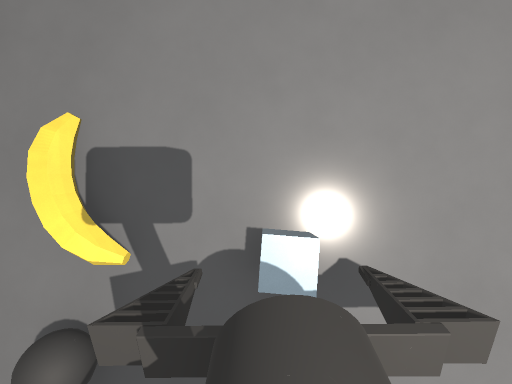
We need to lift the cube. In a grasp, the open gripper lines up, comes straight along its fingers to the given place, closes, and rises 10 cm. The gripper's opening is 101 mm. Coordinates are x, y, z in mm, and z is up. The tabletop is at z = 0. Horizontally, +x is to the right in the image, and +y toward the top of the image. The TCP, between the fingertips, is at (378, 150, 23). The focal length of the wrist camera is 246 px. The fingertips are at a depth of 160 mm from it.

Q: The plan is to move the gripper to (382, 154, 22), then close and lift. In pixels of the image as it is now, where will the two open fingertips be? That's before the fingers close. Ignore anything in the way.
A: (208, 263) and (363, 260)

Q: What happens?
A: It's held firmly, and lifts cleanly.
